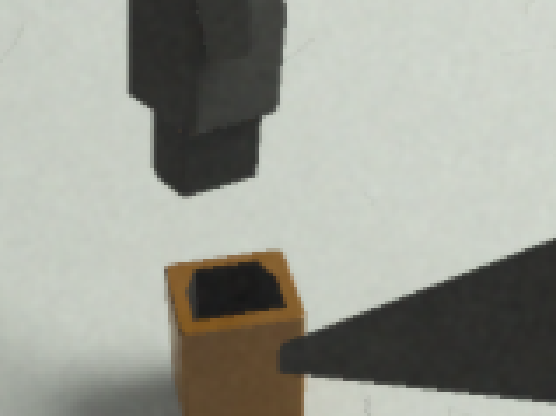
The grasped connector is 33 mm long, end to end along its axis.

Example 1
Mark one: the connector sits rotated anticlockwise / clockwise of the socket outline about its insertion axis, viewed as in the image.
anticlockwise
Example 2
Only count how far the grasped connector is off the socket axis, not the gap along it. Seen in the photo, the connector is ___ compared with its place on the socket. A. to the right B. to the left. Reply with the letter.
B
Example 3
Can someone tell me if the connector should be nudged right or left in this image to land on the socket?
It should be nudged right.
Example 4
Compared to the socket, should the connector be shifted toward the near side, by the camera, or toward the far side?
Toward the near side, 10.2 mm.
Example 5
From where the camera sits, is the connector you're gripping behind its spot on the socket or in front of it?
Behind
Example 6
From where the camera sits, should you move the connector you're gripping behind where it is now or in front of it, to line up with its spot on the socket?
In front
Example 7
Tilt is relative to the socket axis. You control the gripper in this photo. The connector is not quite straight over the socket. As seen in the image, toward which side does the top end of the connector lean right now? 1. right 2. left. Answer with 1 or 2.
1
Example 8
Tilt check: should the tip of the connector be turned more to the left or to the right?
right
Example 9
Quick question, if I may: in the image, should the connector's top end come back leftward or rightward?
It should come back 6° leftward.
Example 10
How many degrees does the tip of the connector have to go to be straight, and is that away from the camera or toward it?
6°, away from the camera
